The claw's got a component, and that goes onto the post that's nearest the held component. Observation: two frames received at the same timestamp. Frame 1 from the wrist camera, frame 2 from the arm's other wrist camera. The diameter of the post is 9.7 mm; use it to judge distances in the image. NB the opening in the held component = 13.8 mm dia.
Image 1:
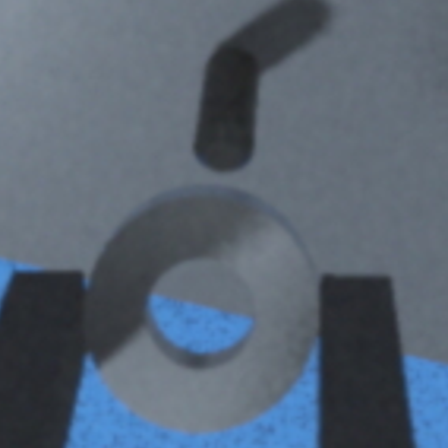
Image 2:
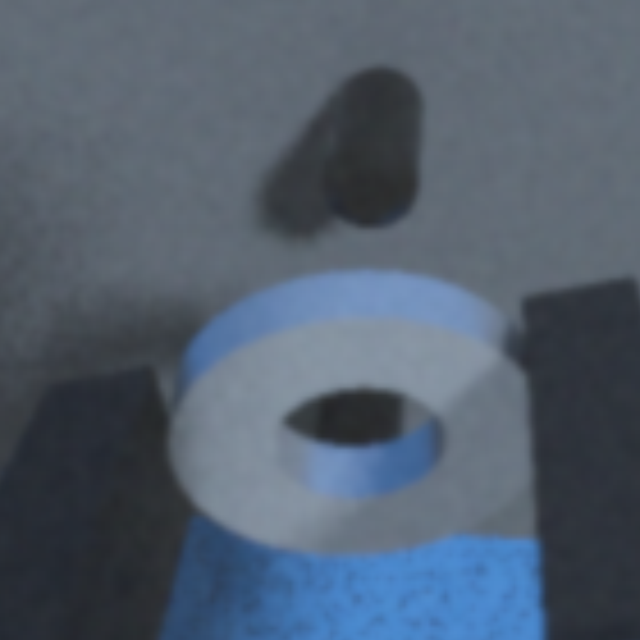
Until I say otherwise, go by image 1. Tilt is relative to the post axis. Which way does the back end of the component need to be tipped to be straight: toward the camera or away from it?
The back end needs to be tipped away from the camera.

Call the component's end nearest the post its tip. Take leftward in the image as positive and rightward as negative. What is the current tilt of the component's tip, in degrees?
-3°

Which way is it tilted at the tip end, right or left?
right

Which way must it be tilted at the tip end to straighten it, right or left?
left

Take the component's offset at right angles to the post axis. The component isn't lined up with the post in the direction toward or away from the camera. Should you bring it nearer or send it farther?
Farther

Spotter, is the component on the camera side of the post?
Yes
